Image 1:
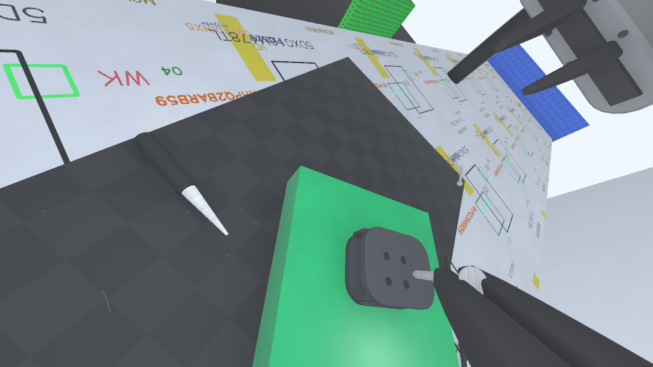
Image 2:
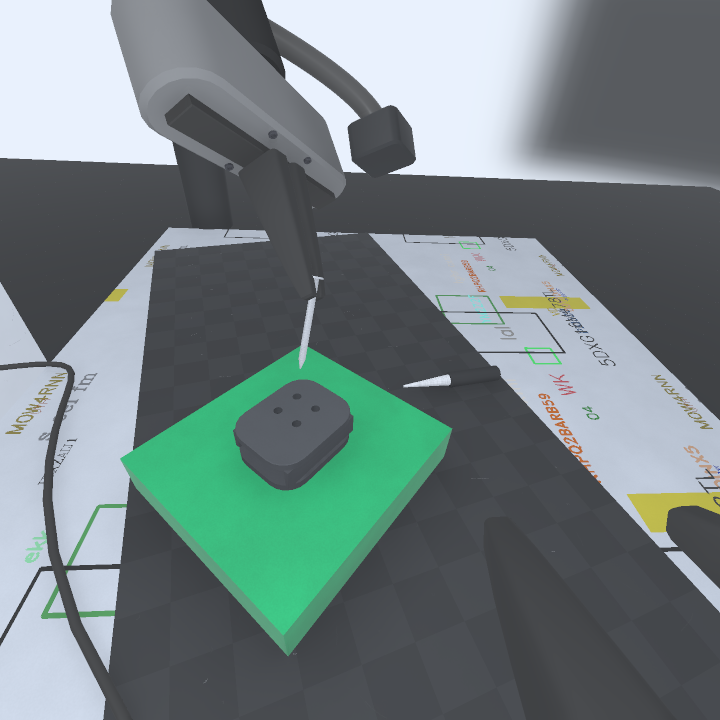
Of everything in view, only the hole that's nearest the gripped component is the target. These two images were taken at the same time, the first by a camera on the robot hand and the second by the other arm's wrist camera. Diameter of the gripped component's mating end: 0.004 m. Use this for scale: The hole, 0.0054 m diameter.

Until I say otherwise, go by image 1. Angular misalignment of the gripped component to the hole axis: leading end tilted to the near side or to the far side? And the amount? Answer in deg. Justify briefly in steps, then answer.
If it were straight, the gripped component would be seen about 50° from end-on
It's seen about 20° from end-on
Its rear end leans 50 - 20 = 30° to the near side, so its leading end points to the far side
=> Far side, 30°
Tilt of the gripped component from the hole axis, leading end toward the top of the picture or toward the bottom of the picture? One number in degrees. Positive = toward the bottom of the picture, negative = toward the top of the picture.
-5
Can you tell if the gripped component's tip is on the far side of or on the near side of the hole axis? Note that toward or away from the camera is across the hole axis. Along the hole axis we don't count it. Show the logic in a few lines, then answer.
Image 1: leading end at [412, 273], hole at [388, 281]
Image 2: leading end at [300, 368], hole at [297, 396]
Let g be the gap along the axis, d the offset away from image 1's camera, and s the offset downward in image 1
s ≈ -2.3 mm
In image 1 it looks 14.0 mm out along the axis: 0.7 g + 0.71 d + 0.01 s = 14.0
In image 2 it looks 15.9 mm out along the axis: 0.71 g - 0.56 d + 0.41 s = 15.9
Solving: g = 22.1 mm, d = -2.0 mm
=> Near side
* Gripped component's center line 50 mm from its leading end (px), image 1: [466, 280]
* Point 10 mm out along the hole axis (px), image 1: [400, 279]
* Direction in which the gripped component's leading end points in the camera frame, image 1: [0.01, 0.35, 0.94]
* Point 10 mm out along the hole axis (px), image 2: [296, 384]
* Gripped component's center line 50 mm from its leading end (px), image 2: [314, 283]
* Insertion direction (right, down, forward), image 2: [-0.05, 0.77, 0.63]
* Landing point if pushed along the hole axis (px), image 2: [301, 395]
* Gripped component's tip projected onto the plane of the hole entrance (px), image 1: [385, 277]
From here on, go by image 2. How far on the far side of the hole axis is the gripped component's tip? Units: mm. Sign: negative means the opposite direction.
0.3
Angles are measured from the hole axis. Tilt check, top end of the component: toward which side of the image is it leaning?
Right
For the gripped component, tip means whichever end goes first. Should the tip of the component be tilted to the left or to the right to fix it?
The tip should be tilted to the right.
